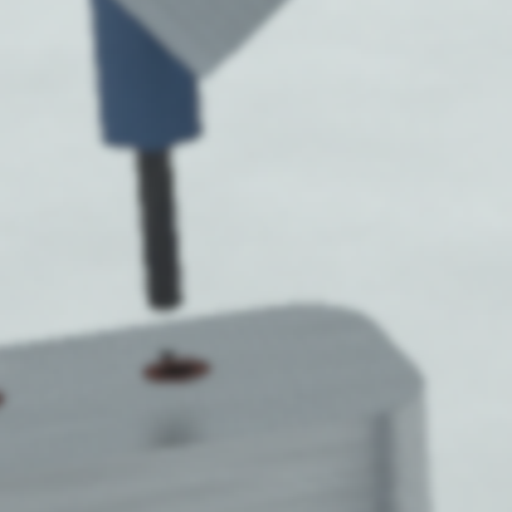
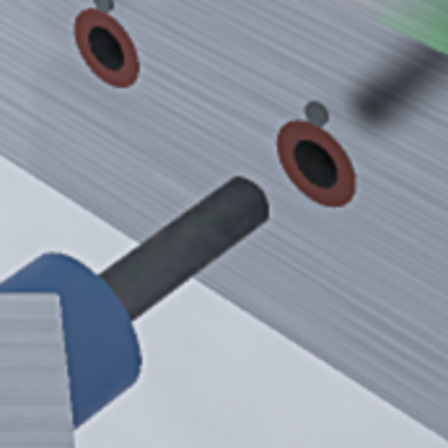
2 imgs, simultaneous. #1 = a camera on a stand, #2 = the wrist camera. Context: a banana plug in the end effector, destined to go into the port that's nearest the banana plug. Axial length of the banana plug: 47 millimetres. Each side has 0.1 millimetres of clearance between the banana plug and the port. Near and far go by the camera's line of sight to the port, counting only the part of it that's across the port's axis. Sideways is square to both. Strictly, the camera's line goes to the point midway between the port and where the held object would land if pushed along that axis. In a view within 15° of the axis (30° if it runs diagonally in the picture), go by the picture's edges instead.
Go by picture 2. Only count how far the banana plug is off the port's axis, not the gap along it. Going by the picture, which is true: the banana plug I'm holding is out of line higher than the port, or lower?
higher
